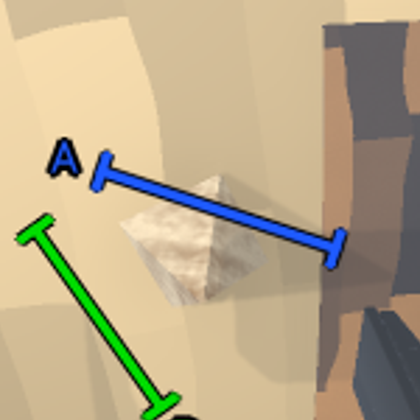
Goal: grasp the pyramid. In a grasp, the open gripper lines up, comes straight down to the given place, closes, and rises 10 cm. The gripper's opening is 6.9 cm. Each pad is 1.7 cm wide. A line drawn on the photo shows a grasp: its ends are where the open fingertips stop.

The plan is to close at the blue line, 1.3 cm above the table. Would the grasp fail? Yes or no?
Yes
